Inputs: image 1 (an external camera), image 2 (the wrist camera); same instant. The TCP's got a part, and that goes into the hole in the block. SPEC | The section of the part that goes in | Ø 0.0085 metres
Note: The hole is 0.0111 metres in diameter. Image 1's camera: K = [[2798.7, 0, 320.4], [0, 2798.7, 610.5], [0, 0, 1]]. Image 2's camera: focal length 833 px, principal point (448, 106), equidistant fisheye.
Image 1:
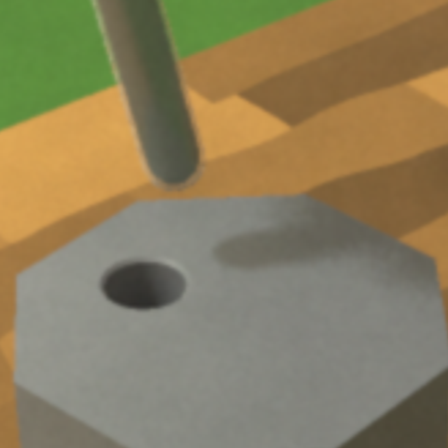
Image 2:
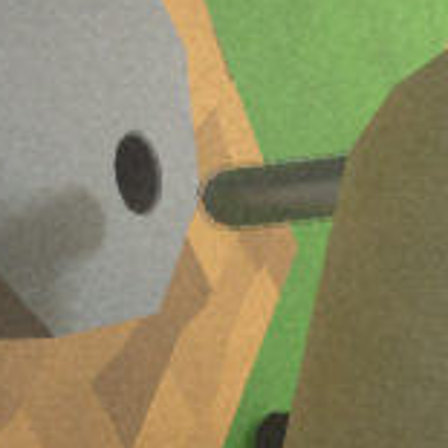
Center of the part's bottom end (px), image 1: (181, 184)
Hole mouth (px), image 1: (145, 282)
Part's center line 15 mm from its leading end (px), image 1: (153, 88)
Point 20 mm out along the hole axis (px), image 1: (138, 156)
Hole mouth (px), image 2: (139, 173)
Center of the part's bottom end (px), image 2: (198, 201)
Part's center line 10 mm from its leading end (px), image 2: (274, 193)
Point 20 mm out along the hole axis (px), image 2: (268, 153)
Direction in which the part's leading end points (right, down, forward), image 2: [-0.99, 0.12, -0.01]
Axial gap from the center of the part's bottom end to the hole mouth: 11.9 mm
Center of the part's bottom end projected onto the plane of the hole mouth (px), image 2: (121, 211)
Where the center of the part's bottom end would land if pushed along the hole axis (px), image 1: (184, 258)
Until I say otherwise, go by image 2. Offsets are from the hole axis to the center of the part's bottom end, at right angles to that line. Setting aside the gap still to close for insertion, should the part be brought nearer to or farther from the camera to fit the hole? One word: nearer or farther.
farther
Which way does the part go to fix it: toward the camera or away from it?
Away from the camera, 5.8 mm.
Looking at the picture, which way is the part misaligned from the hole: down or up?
Down
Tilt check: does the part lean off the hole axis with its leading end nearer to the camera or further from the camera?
Nearer
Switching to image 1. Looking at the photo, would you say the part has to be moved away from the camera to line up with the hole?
No
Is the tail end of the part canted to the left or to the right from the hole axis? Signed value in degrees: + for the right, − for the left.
-12
